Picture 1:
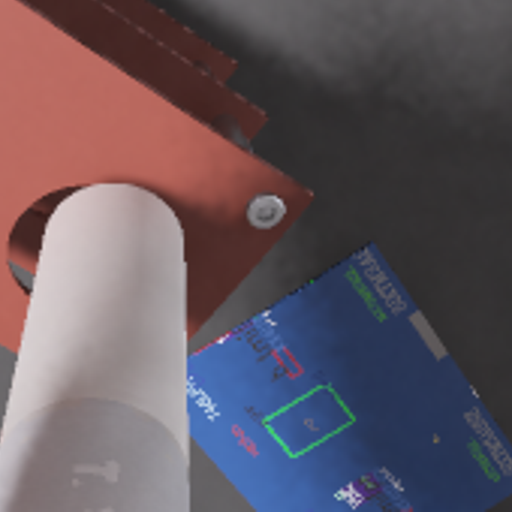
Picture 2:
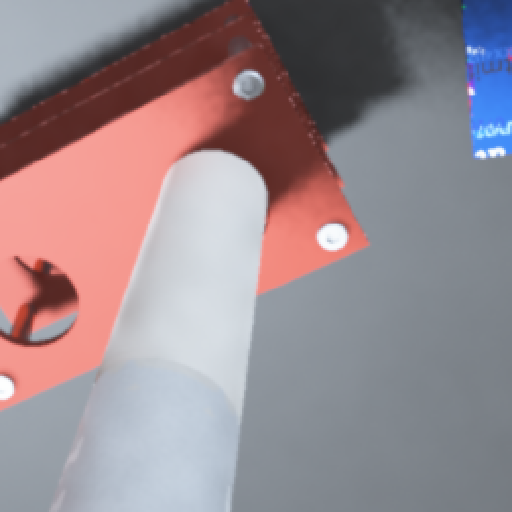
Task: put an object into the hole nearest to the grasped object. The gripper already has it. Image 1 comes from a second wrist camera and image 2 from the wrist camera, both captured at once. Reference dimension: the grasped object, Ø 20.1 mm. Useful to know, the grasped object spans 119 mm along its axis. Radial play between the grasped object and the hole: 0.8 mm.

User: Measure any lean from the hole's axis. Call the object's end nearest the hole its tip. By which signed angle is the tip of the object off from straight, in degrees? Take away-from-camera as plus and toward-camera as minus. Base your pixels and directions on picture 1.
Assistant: +6.3°
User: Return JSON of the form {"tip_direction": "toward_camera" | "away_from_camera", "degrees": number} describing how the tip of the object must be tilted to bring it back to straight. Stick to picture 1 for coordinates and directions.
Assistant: {"tip_direction": "toward_camera", "degrees": 6.3}
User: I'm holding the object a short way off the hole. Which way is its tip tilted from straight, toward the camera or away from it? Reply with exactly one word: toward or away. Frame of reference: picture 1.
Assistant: away
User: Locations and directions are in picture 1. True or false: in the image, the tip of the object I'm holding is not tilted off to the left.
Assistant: True
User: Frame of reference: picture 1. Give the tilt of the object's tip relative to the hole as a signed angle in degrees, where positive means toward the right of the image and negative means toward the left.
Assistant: +8.3°
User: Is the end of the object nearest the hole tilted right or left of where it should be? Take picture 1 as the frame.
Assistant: right
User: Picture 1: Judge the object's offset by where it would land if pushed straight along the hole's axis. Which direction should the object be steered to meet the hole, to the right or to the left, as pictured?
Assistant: It should be steered to the left.
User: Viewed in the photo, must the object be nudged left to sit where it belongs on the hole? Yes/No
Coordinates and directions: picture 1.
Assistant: Yes
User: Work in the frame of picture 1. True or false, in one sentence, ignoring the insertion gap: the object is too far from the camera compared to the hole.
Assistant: False, it is not too far from the camera.
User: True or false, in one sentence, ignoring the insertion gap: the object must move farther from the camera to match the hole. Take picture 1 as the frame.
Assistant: True, it must move farther from the camera.
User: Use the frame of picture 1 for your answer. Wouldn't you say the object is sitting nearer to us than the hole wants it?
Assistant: Yes
